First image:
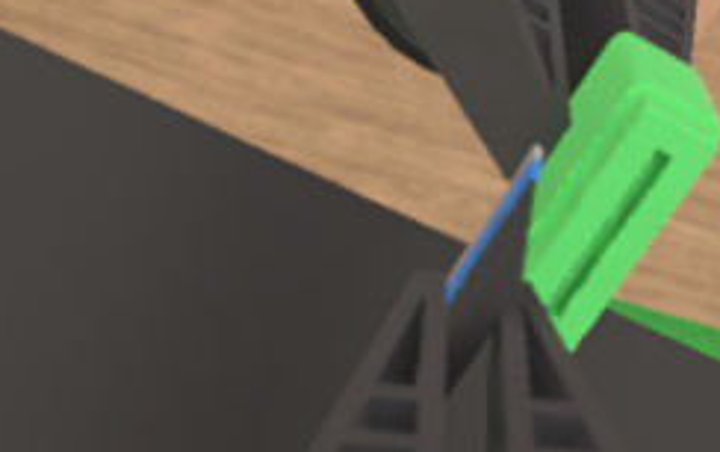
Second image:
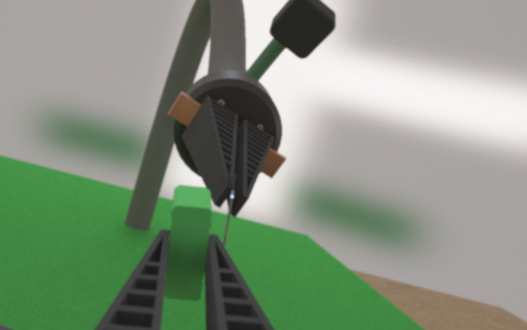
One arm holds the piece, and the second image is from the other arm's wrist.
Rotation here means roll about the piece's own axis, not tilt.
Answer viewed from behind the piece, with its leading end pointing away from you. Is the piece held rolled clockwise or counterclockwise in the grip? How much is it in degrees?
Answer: clockwise, 24.2°
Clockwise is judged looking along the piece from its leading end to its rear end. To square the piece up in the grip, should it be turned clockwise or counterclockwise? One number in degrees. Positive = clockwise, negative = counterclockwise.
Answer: 24.2
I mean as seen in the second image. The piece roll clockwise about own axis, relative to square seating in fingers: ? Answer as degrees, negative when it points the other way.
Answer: -24.2
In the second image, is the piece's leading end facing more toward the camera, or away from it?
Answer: toward
